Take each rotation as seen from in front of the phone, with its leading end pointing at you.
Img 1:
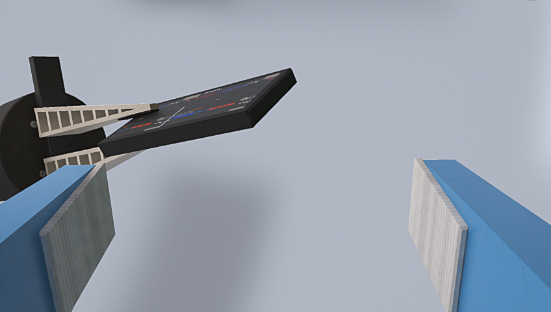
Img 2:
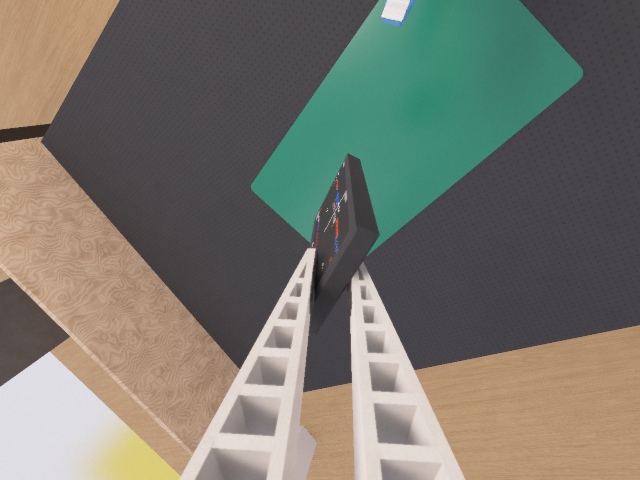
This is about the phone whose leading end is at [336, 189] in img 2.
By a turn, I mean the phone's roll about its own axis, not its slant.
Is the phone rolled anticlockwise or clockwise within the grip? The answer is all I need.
anticlockwise

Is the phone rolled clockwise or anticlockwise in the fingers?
anticlockwise

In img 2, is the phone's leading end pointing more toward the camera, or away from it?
away
